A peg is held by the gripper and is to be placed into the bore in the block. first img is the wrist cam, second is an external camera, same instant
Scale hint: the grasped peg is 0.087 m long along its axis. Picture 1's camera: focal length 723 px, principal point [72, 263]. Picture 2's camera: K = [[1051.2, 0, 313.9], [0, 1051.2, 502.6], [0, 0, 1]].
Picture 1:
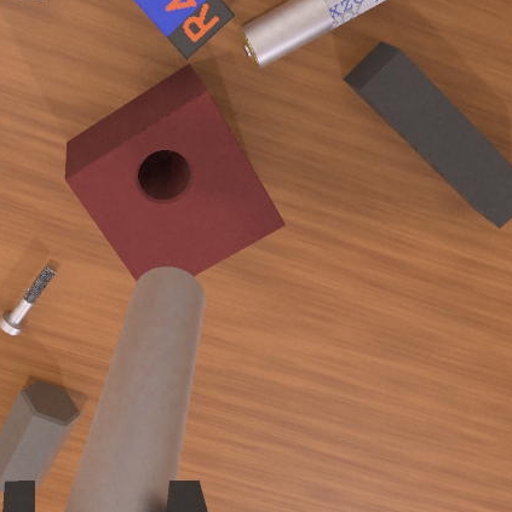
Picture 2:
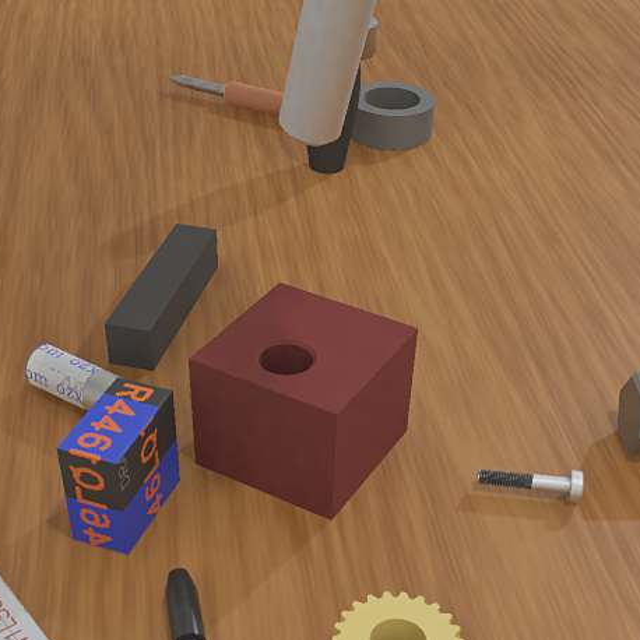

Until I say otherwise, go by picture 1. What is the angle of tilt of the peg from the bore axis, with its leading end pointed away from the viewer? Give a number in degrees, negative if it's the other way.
-1
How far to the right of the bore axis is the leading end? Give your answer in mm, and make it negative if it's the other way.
-6
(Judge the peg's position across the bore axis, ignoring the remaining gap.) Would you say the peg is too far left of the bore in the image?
Yes
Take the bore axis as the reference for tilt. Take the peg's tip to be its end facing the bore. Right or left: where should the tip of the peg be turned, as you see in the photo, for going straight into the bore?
left
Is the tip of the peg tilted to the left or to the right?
The tip is tilted to the right.
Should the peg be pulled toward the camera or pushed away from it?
pulled
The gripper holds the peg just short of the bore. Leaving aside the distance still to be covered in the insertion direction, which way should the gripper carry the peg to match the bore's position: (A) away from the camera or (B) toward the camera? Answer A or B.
B
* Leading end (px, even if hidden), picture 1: [170, 292]
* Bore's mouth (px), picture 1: [164, 176]
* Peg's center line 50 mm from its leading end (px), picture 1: [129, 464]
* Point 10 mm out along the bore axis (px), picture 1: [168, 188]
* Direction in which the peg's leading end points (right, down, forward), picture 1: [0.24, -0.51, 0.83]
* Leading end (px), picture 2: [308, 131]
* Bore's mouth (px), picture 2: [286, 356]
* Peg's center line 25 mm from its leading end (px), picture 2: [332, 32]
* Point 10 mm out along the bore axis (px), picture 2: [286, 327]
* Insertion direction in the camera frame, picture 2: [-0.03, 0.74, 0.68]
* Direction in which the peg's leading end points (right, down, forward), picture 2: [-0.21, 0.60, 0.77]
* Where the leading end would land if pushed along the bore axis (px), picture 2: [303, 365]
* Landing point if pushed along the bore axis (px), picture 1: [144, 184]
